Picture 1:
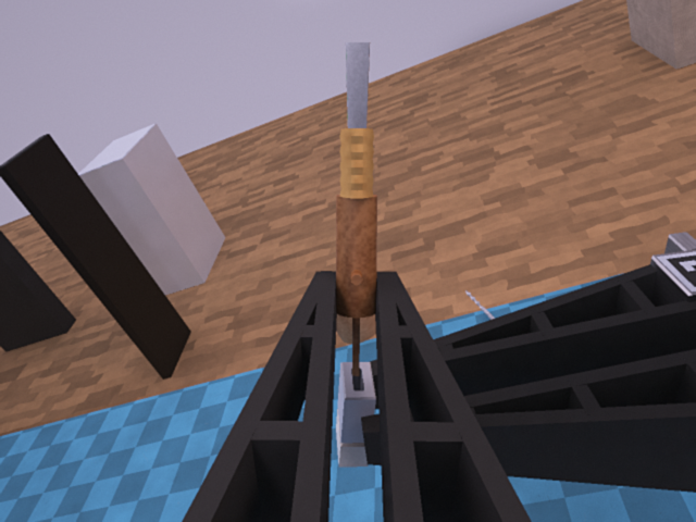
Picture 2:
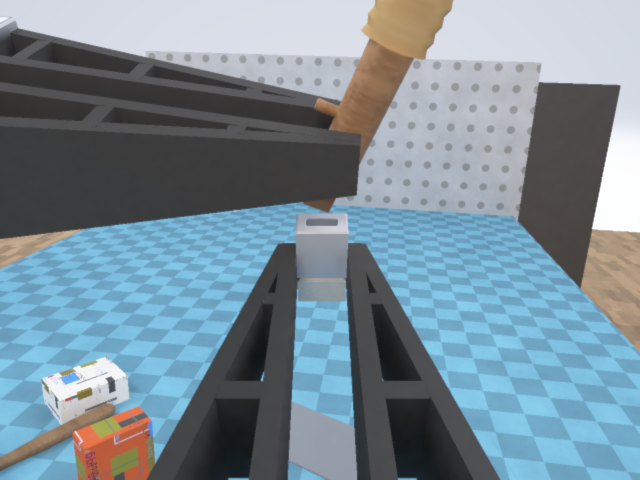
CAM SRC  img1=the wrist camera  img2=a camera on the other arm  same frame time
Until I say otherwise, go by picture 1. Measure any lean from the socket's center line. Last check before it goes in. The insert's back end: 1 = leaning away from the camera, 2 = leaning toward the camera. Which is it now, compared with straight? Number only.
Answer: 1

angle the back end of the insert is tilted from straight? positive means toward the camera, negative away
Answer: -20.8°

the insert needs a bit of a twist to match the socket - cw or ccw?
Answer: ccw

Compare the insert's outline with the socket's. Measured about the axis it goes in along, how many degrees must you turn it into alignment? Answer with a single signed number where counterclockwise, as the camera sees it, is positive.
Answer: +5.4 degrees

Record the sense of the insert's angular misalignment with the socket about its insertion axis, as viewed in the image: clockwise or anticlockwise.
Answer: clockwise

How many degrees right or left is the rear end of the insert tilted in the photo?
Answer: 4.7° left.

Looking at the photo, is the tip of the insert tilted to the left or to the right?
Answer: To the right.

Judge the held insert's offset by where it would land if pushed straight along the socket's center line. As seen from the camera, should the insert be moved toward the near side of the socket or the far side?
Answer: far

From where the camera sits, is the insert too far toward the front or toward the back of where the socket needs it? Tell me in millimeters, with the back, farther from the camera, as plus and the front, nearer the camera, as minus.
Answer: -1.4 mm

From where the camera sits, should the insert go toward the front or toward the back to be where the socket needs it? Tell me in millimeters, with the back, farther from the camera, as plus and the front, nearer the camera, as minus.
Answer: +1.4 mm
